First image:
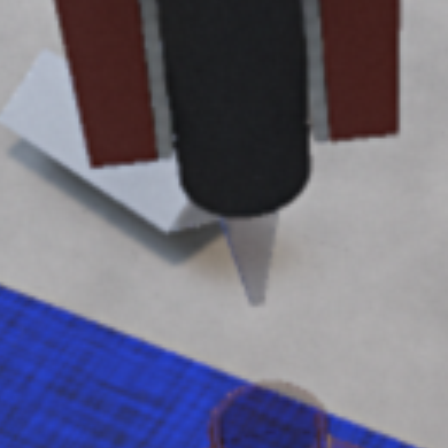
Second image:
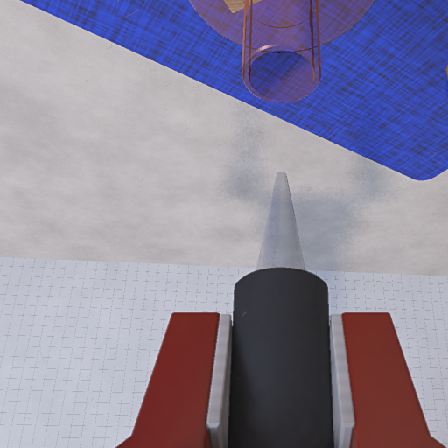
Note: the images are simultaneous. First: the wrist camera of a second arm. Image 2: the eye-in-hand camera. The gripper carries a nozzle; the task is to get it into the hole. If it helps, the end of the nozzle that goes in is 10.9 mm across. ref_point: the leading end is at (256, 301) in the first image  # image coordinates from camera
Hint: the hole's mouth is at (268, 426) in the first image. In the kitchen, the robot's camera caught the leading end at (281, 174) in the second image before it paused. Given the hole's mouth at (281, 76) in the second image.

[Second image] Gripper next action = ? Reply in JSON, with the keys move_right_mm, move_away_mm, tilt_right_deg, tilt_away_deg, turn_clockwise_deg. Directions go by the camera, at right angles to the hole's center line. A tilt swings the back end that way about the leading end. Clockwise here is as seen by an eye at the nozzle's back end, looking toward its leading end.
{"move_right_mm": 0.0, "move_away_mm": 0.8, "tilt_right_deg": 0, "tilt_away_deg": 0, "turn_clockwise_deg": 0}
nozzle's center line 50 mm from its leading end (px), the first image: (232, 40)
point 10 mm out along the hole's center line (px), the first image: (264, 385)
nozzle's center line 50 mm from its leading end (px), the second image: (280, 411)
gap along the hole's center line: 28.6 mm
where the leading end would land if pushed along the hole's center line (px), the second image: (281, 73)
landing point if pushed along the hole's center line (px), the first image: (267, 422)
